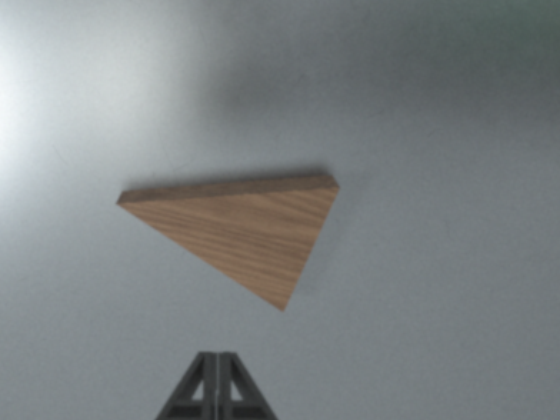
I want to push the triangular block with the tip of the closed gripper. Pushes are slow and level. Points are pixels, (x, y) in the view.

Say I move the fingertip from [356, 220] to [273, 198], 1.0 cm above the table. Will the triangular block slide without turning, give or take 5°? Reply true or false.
false
